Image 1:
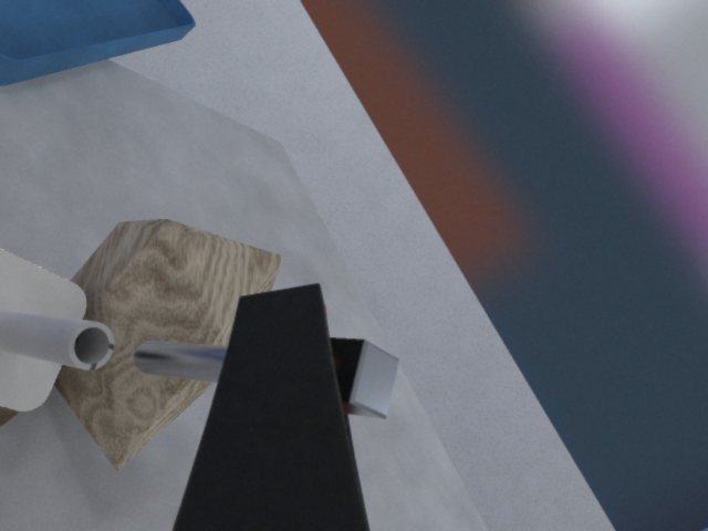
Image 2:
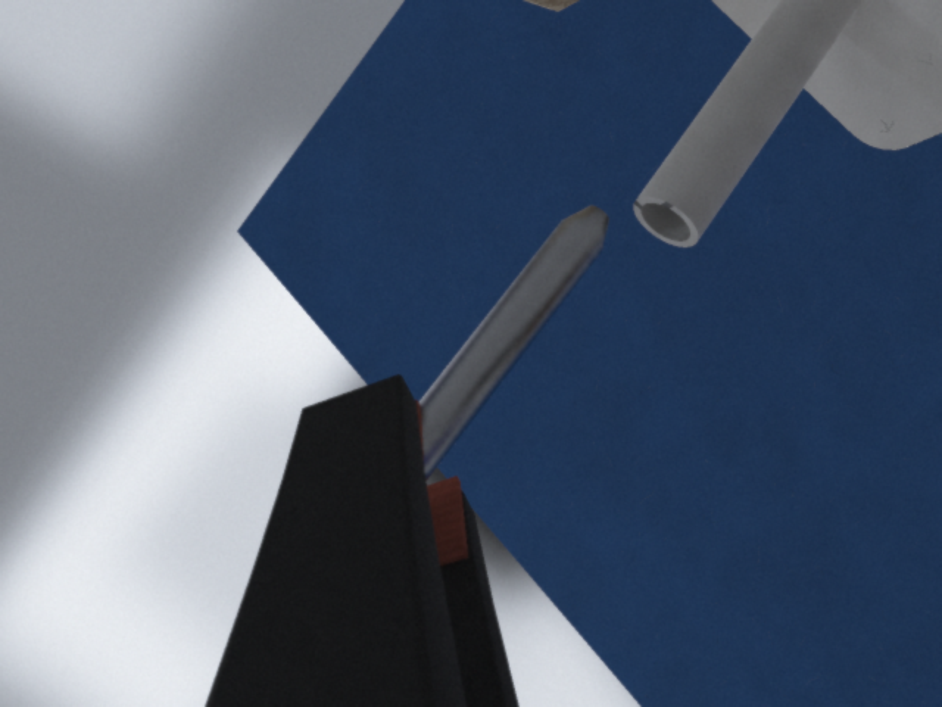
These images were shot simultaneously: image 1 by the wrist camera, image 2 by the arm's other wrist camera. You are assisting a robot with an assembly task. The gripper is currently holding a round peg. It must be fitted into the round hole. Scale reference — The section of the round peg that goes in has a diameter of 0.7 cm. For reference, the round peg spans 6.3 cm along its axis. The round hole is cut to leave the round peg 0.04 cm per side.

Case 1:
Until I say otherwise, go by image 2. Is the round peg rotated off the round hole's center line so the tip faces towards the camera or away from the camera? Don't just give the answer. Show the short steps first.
If it were straight, the round peg would be seen about 64° from end-on
It's seen about 67° from end-on
Its rear end leans 67 - 64 = 3° away from the camera, so its tip points towards the camera
=> Towards
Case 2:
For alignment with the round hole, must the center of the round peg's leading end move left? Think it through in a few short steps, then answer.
Tip at (598, 214), round hole at (665, 222)
Gap along the axis ≈ 5.1 mm
Pushed straight in, it lands at (618, 186)
Its miss has a component of 58.5 px left
Scale that way ≈ 7.28 px/mm
Offset = 58.5 / 7.28 = 8.0 mm
=> No
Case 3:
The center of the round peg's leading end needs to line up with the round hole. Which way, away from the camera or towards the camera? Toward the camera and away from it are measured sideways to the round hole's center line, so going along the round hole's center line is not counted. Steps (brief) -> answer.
Image 2: tip at (598, 214), round hole at (665, 222)
Image 1: tip at (138, 356), round hole at (92, 345)
Let g be the gap along the axis, d the offset away from image 2's camera, and s the offset to the right in image 2
s ≈ -8.0 mm
In image 2 it looks 4.0 mm out along the axis: 0.89 g + 0.46 d + 0.02 s = 4.0
In image 1 it looks 0.4 mm across the axis (down is positive): -1.0 d + 0.05 s = 0.4
Solving: g = 5.1 mm, d = -0.8 mm
=> Away
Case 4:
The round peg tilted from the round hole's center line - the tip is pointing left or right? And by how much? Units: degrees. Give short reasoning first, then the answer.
Tip at (598, 214)
30 mm back along its center line: (465, 385)
If it were straight, that would be at (472, 387)
The difference has a component of 6.8 px left
At about 7.74 px/mm, that's 6.8 / 7.74 = 0.9 mm
Its rear end leans asin(0.9 / 30) = 2° that way, so its tip points right
=> Right, 2°
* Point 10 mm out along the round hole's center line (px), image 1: (117, 350)
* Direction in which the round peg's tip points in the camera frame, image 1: [-0.78, 0.02, 0.63]
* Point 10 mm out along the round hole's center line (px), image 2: (626, 277)
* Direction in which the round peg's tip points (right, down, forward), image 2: [0.61, -0.77, 0.19]
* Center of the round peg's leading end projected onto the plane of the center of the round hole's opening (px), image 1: (125, 353)
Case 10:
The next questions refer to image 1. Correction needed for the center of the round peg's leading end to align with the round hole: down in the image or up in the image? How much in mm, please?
Up, 0.4 mm
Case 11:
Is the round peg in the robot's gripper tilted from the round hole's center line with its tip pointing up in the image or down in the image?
Down
